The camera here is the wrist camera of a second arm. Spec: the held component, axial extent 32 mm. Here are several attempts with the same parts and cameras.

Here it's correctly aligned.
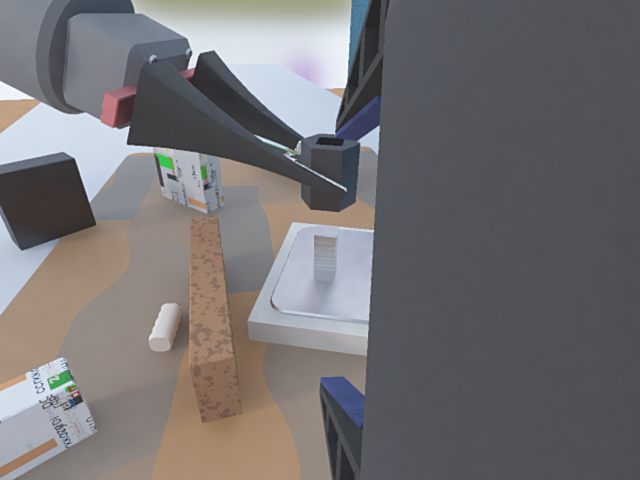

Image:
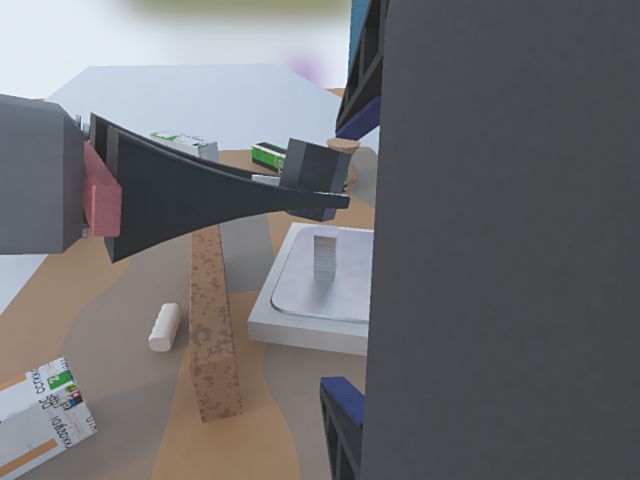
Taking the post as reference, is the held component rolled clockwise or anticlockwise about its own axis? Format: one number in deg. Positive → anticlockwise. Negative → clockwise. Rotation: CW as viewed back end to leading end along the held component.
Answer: +12
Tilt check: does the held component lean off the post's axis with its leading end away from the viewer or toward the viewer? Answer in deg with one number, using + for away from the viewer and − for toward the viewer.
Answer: -16
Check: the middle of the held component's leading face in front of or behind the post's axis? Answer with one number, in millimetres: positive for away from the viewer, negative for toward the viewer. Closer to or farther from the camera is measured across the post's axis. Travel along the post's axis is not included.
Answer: -23
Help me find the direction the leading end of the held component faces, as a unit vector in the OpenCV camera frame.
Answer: [-0.25, 0.94, 0.25]

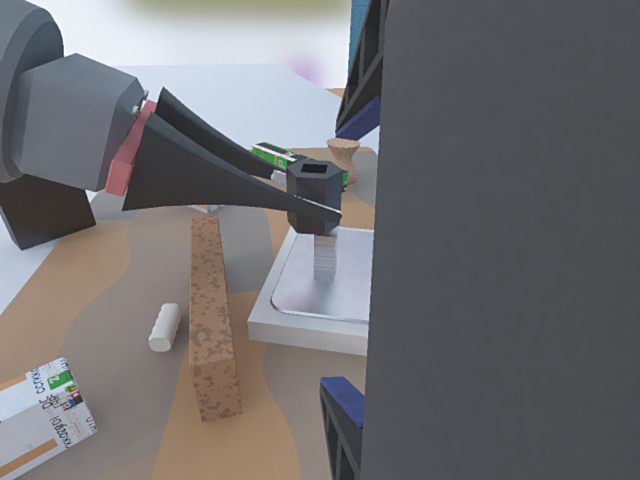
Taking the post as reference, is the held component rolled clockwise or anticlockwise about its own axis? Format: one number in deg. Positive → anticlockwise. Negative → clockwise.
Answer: +3
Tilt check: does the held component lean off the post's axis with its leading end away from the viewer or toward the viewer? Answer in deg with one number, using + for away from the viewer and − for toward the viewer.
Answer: 0
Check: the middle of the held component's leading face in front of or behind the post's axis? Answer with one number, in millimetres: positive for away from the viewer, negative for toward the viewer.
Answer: +1
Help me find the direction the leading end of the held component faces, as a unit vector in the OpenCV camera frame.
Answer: [-0.02, 0.85, 0.52]

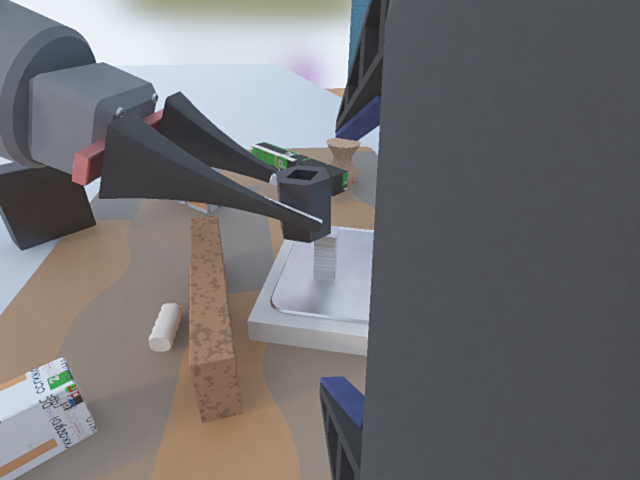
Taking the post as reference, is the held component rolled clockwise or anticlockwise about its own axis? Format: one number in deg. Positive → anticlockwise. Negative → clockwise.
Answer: -10
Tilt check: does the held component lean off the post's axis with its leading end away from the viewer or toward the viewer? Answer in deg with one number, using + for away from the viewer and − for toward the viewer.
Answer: -1
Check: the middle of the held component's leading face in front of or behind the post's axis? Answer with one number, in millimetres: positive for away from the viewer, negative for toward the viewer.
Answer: -4
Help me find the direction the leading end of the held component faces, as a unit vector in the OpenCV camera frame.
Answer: [0.02, 0.86, 0.51]
